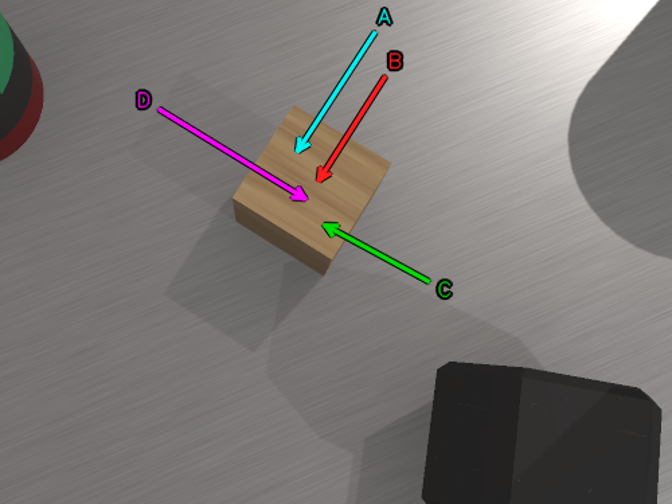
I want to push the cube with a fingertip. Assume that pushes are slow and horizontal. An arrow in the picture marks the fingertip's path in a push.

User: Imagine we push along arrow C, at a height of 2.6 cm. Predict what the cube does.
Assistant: It slides, and turns clockwise by about 15° (seen from above).
